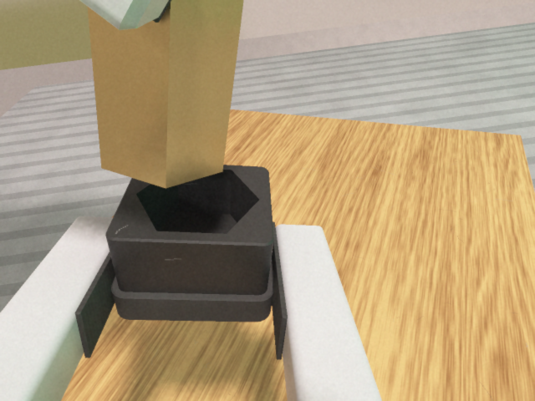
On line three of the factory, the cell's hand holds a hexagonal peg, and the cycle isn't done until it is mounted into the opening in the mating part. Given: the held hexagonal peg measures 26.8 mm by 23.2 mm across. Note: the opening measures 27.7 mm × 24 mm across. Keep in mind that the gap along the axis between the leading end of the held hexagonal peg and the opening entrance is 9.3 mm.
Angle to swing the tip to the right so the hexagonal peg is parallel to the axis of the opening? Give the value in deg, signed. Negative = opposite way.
6

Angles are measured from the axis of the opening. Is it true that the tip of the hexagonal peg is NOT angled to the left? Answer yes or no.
no

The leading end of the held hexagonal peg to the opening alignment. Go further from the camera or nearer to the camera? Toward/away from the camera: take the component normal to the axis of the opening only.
nearer

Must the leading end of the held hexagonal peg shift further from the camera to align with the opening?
no

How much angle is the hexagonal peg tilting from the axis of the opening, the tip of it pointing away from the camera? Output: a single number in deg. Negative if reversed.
-2

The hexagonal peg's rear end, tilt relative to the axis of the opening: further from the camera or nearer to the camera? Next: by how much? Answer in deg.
further, 2 degrees

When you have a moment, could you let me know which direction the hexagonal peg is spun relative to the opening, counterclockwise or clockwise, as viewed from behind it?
Clockwise

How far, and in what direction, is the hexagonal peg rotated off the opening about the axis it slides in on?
18 degrees clockwise

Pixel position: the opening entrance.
[198, 196]

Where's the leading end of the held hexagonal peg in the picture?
[164, 154]

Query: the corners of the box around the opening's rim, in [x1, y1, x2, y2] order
[138, 167, 255, 233]

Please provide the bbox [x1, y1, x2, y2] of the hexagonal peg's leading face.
[102, 129, 221, 185]

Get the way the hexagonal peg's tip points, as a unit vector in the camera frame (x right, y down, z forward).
[-0.17, 0.82, 0.54]

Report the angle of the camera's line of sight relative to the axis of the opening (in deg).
53 degrees

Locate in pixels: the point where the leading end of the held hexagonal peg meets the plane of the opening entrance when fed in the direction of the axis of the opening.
[167, 189]

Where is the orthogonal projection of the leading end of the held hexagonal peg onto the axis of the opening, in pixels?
[197, 161]
